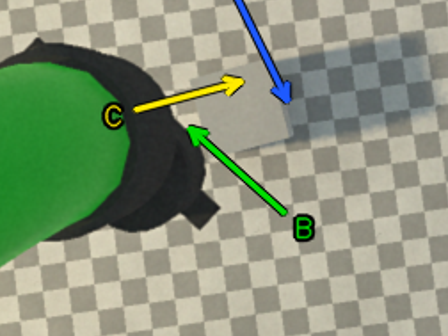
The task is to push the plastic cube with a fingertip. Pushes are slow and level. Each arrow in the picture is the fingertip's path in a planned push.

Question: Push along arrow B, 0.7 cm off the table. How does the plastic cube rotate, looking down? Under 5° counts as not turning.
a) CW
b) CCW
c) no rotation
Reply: a
